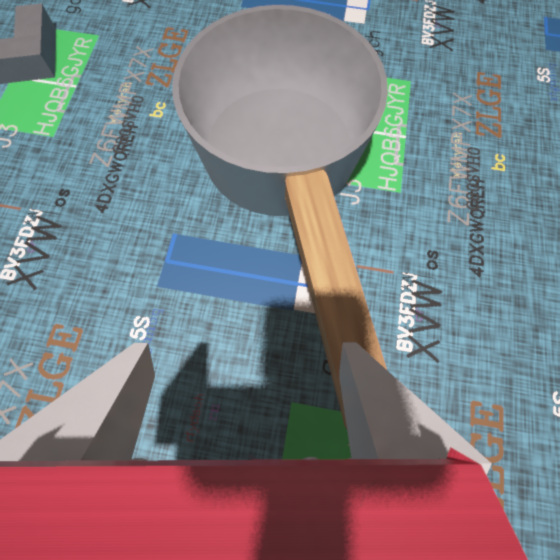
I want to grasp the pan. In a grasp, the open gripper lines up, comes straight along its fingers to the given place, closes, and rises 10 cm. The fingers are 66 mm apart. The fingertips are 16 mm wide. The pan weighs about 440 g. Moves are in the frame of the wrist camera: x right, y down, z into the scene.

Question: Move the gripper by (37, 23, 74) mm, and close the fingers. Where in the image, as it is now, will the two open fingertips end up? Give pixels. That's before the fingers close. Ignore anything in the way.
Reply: (266, 375) and (389, 374)

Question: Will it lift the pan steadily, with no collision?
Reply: No.
